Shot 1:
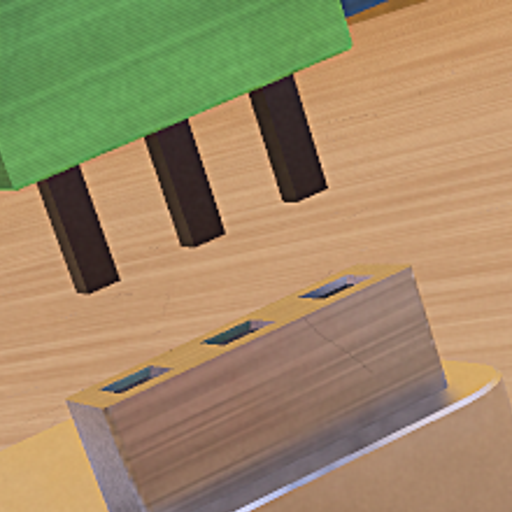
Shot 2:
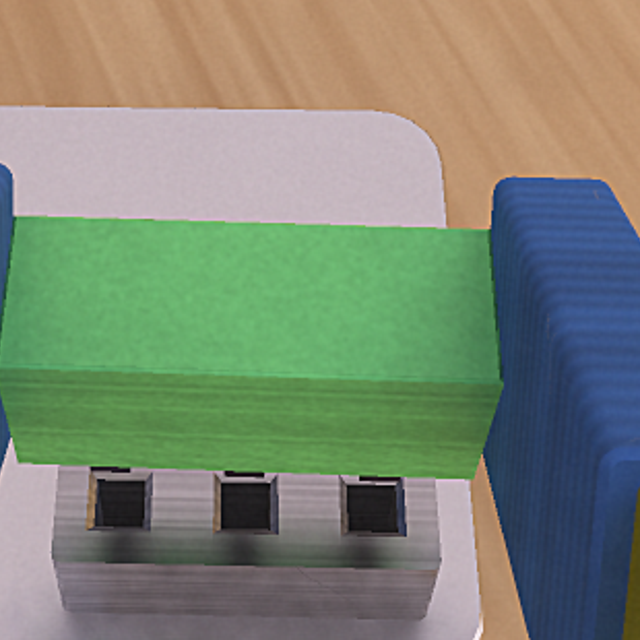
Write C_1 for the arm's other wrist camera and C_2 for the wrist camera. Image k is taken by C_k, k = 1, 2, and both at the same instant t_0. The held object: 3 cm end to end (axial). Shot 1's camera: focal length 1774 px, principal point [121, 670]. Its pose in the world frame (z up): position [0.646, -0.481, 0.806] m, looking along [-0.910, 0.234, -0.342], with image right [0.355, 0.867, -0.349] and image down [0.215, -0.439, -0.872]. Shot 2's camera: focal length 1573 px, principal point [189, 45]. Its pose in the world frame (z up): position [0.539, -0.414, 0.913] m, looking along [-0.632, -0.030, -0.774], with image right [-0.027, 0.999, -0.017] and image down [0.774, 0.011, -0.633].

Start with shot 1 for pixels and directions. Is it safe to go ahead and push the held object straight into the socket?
Yes. It's lined up and straight, so slide it straight in.

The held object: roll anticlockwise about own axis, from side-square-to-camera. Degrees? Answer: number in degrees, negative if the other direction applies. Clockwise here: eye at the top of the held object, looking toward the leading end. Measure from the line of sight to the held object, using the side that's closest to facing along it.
21
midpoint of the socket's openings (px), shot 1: [237, 332]
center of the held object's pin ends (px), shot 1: [203, 240]
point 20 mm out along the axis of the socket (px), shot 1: [170, 141]
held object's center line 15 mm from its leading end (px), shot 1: [153, 92]
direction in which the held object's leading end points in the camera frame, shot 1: [0.34, 0.87, 0.37]
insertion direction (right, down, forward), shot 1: [0.35, 0.87, 0.34]
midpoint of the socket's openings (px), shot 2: [245, 502]
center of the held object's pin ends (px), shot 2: [244, 457]
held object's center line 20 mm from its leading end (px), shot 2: [247, 356]
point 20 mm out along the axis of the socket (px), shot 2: [248, 406]
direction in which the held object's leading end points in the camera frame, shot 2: [0.02, 0.61, 0.79]
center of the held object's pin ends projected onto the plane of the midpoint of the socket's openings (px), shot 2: [243, 502]
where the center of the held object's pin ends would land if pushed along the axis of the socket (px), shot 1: [235, 333]
